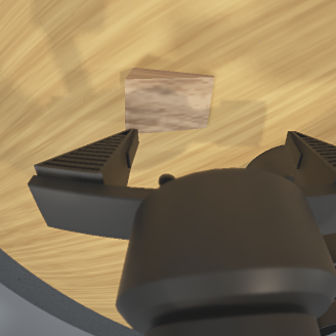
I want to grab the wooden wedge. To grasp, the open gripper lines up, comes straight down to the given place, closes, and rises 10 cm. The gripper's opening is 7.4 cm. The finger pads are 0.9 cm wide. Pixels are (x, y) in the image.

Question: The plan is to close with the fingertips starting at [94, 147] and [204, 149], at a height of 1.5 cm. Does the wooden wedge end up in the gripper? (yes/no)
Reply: no
